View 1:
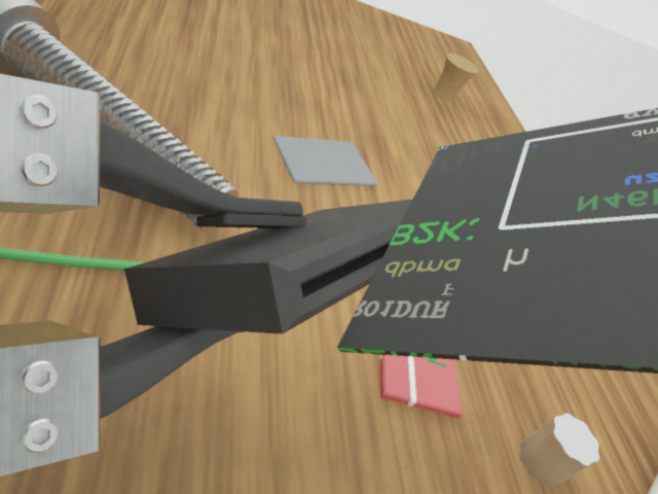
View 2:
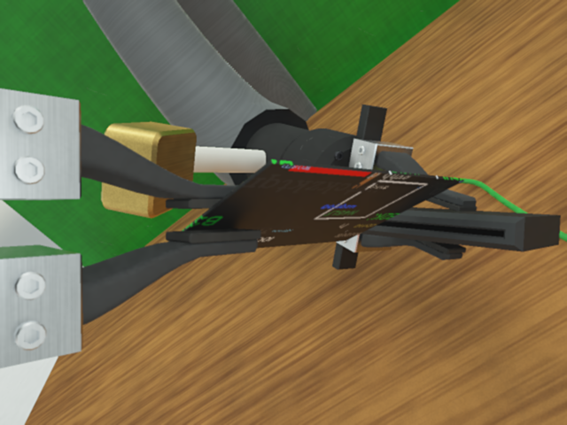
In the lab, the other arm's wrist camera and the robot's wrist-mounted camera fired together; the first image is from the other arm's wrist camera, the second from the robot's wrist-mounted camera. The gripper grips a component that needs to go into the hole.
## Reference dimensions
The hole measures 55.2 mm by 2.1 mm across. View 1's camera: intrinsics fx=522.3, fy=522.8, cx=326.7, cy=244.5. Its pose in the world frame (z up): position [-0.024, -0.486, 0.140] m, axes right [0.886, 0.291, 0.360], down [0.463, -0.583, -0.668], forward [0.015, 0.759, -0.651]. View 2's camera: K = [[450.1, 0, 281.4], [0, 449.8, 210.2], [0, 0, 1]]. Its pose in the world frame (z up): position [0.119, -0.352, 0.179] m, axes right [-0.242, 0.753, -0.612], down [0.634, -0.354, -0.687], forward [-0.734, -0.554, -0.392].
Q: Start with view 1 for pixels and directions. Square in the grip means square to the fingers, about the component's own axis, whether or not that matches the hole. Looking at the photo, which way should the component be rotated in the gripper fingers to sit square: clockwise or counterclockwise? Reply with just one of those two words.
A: clockwise
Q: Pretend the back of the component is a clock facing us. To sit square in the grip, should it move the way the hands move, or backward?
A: It should move the way the hands move, 25°.
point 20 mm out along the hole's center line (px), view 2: [394, 229]
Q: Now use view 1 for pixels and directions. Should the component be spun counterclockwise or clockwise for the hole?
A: Clockwise
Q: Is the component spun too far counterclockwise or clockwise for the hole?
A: Counterclockwise
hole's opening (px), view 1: [389, 249]
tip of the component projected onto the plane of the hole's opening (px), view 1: [366, 232]
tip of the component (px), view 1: [397, 230]
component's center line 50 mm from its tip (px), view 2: [305, 214]
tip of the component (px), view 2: [398, 213]
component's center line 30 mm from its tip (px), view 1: [586, 213]
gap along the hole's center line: 6.5 mm
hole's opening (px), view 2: [425, 227]
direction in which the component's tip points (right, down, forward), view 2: [0.72, -0.01, 0.69]
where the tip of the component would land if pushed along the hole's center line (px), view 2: [408, 212]
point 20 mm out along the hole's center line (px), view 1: [490, 244]
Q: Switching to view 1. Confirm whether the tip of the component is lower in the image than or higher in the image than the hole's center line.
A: higher
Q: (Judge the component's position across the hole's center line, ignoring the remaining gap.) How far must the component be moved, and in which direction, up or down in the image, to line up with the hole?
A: 3.5 mm down
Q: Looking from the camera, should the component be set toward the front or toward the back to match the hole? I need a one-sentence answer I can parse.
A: It should be set toward the back.
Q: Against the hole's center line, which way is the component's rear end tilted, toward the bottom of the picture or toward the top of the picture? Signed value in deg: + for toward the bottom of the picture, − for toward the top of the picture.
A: 0
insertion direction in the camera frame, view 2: [0.73, -0.01, 0.68]
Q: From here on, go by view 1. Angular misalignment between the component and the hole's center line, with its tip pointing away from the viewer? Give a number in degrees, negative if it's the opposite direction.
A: -1
